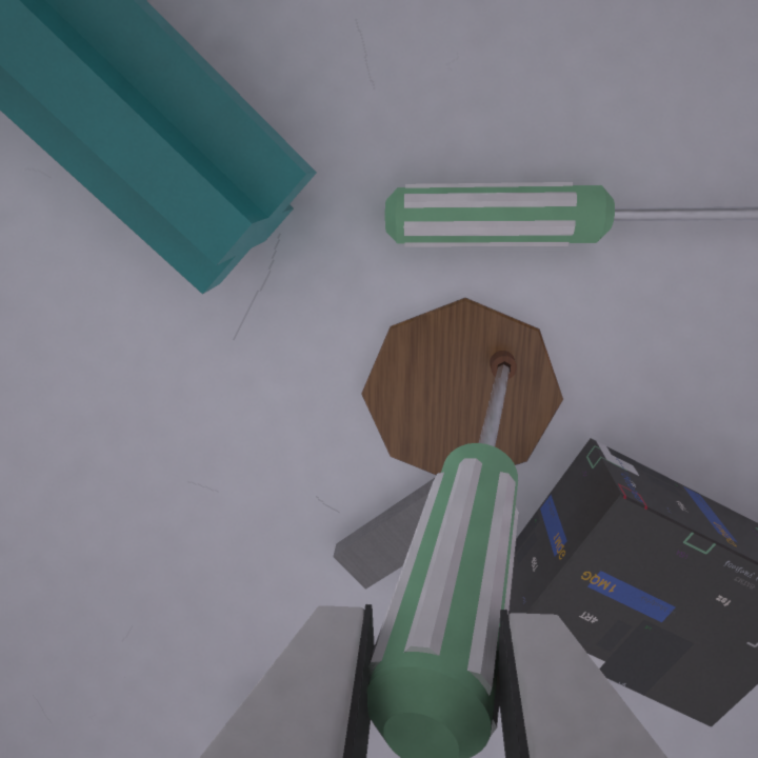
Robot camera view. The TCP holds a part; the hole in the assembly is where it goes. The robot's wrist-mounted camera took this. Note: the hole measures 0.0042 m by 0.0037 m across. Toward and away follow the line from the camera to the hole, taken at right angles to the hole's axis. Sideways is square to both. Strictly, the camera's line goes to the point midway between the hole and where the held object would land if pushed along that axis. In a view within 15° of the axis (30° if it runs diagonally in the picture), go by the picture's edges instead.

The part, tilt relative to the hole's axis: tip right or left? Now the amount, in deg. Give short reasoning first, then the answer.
Tip at [503, 370]
50 mm back along its center line: [483, 460]
If it were straight, that would be at [532, 459]
The difference has a component of 47.2 px left
At about 5.19 px/mm, that's 47.2 / 5.19 = 9.1 mm
Its tail end leans asin(9.1 / 50) = 10° that way, so its tip points right
Answer: 10 deg right
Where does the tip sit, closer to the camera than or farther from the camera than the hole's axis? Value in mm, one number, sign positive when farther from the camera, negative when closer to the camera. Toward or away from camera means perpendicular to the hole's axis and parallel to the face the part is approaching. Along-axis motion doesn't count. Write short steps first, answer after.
Tip at [503, 370], hole at [504, 368]
Gap along the axis ≈ 4.3 mm
Pushed straight in, it lands at [501, 364]
Its miss has a component of 3.8 px closer to the camera
Scale that way ≈ 3.32 px/mm
Offset = 3.8 / 3.32 = 1.1 mm
Answer: -1.1
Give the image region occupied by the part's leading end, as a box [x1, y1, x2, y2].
[498, 364, 509, 375]
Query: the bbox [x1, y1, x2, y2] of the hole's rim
[497, 361, 510, 374]
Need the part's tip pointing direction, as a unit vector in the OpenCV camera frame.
[0.27, -0.37, 0.89]
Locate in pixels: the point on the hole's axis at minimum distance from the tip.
[505, 373]
